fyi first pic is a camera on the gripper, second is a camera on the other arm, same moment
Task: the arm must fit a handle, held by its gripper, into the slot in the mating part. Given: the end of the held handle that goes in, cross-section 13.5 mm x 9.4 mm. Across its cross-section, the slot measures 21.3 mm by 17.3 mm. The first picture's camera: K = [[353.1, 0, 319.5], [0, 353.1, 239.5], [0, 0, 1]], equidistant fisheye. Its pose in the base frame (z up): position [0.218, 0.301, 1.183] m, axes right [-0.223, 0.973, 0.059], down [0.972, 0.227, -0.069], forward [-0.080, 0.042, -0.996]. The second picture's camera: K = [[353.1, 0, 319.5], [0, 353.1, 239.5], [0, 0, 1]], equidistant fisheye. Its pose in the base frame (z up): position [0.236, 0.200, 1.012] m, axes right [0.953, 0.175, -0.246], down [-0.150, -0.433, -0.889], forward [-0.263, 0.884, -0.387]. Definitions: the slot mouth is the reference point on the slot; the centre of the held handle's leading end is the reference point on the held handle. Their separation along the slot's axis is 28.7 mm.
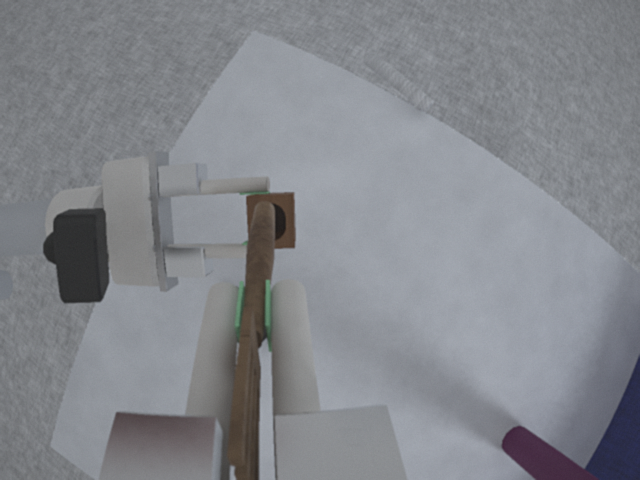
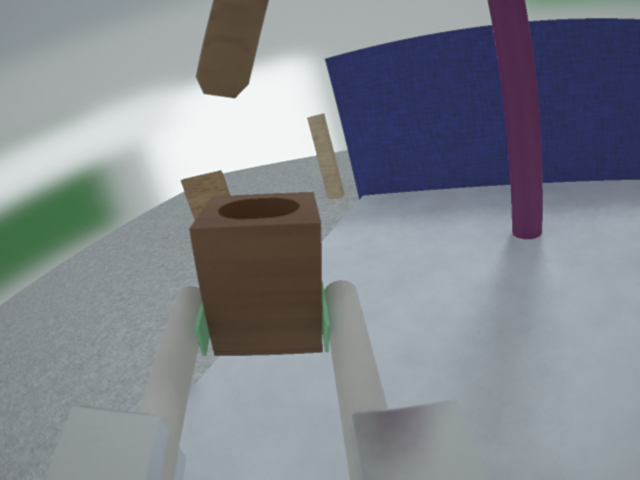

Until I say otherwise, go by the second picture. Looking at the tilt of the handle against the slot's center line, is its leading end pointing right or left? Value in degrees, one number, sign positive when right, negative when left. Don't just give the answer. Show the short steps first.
Leading end at [219, 96]
20 mm back along its center line: [236, 18]
If it were straight, that would be at [217, 17]
The difference has a component of 19.3 px right
At about 4.15 px/mm, that's 19.3 / 4.15 = 4.7 mm
Its rear end leans asin(4.7 / 20) = 14° that way, so its leading end points left
=> -14
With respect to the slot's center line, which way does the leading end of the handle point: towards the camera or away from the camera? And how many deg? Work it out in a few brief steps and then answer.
If it were straight, the handle would be seen about 91° from end-on
It's seen about 91° from end-on
Its rear end leans 91 - 91 = 0°
=> 0°
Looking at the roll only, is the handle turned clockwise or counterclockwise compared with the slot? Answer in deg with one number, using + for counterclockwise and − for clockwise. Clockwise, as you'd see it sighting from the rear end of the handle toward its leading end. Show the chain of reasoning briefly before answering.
Across its leading end, its midline runs from [203, 94] to [235, 99]
Matched to the slot, that would run from [203, 94] to [235, 99]
So it's rolled about 0°
=> 0
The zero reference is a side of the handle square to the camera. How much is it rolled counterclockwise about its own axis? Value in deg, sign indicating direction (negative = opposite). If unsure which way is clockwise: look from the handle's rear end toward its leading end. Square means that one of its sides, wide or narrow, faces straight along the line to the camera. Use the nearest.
-11
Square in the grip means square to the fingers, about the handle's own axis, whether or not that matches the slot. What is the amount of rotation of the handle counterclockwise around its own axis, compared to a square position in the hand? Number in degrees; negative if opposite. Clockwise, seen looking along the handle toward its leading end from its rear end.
0
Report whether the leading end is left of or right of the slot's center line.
Left
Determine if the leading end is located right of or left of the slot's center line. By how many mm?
Left, 8.0 mm
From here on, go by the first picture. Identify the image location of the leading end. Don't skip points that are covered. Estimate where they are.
[265, 212]
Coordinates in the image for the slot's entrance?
[270, 222]
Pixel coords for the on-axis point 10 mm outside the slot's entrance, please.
[268, 224]
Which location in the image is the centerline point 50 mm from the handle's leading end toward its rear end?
[260, 258]
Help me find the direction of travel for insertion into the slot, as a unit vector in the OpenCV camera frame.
[-0.05, -0.17, 0.98]
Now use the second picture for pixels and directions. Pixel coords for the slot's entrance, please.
[258, 207]
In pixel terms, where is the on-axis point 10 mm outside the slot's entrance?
[255, 169]
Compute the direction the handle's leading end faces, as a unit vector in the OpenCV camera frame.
[-0.21, 0.92, 0.32]
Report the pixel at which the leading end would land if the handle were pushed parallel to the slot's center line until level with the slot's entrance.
[227, 208]
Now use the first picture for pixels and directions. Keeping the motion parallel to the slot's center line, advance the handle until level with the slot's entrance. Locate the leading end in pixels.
[270, 207]
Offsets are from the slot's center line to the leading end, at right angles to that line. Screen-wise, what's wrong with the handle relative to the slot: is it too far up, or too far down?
It's too far up on the screen.
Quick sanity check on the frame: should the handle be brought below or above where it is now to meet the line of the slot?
Below
